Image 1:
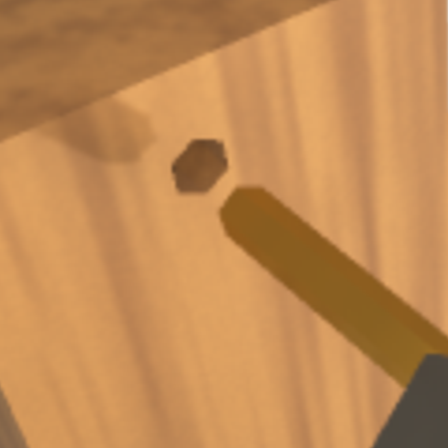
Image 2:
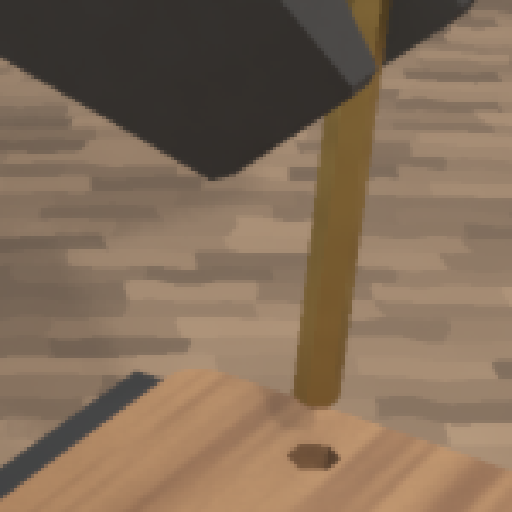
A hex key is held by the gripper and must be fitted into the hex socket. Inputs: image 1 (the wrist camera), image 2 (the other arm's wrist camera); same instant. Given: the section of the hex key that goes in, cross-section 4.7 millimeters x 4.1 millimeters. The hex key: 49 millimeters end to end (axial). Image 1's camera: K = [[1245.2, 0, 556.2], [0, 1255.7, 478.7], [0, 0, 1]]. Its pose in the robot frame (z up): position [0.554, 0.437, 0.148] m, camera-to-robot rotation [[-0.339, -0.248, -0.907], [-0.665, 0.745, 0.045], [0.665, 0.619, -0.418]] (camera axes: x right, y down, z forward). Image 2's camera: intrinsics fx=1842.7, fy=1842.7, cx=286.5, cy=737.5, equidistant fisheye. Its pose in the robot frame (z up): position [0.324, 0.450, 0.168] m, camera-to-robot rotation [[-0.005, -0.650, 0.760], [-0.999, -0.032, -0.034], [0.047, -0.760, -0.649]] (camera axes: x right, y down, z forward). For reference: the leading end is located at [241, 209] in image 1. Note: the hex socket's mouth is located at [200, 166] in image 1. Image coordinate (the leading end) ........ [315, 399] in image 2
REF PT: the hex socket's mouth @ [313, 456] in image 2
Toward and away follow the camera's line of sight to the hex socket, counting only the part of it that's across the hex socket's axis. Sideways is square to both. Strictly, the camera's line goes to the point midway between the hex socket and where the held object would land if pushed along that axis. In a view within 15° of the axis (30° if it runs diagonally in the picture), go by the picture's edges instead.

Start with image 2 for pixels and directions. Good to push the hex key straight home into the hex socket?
Not yet. Tilt the hex key's rear end 3° to the left and 4° nearer to the camera, pivoting on its leading end. Roll it 5° clockwise, as seen from its rear end. Then guide it straight in.
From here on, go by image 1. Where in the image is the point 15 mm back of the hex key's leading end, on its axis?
[357, 305]
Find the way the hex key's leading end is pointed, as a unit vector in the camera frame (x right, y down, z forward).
[-0.67, -0.56, 0.48]
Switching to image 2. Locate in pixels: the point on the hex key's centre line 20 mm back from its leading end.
[339, 207]
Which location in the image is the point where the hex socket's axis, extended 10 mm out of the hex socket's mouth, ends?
[319, 368]
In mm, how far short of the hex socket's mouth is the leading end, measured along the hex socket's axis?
6 mm
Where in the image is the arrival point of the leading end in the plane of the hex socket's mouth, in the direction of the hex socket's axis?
[312, 455]
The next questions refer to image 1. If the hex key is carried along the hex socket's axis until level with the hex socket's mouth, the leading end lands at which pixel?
[196, 166]
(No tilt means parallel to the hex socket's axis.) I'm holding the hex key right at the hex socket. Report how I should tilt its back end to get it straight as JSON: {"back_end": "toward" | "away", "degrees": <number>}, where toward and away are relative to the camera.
{"back_end": "away", "degrees": 4}
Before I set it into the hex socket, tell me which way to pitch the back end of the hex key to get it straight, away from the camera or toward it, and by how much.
Away from the camera by 4°
